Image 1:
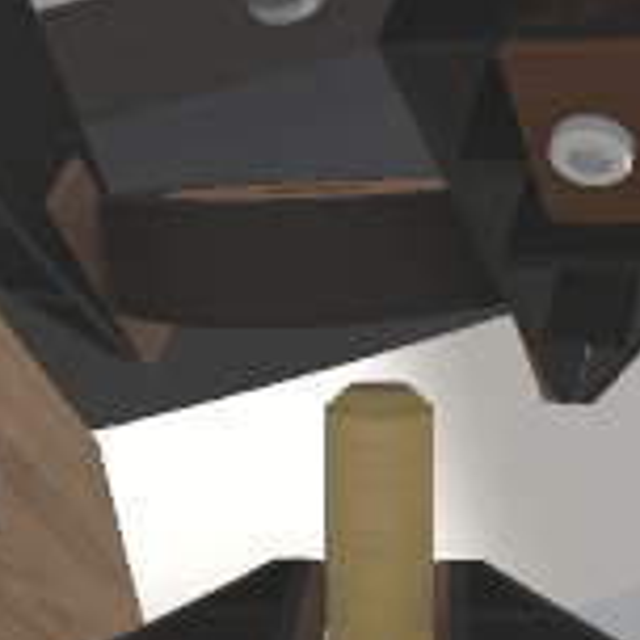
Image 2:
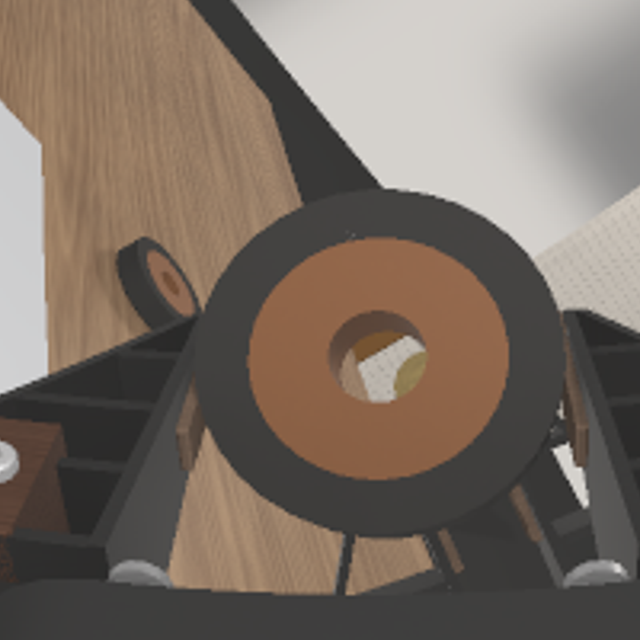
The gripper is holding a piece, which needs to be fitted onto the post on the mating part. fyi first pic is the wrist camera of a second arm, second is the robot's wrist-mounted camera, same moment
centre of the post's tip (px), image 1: (379, 386)
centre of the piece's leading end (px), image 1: (322, 298)
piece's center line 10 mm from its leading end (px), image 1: (316, 190)
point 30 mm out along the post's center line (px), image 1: (379, 57)
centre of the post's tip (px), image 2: (434, 383)
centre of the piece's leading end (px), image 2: (387, 374)
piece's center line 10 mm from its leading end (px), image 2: (377, 356)
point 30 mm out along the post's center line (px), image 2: (434, 327)
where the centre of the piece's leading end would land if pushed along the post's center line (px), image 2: (389, 386)
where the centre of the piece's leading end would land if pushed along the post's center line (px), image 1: (322, 381)
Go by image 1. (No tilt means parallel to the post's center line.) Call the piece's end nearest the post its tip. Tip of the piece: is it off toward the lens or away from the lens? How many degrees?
Toward the lens, 2°
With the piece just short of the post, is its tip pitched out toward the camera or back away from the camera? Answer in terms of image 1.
Out toward the camera
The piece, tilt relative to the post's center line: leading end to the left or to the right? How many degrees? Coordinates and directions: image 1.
right, 3 deg
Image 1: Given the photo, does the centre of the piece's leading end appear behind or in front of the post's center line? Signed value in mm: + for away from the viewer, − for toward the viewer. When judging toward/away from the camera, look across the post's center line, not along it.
2
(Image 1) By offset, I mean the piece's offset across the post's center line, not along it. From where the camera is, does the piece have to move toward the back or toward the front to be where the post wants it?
front
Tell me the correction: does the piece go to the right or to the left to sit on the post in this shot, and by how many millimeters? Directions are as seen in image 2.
To the right, 5 millimeters
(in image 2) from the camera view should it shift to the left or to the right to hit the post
to the right
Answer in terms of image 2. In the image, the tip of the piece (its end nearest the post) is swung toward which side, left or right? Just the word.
right
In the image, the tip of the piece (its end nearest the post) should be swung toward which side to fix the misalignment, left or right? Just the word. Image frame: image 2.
left
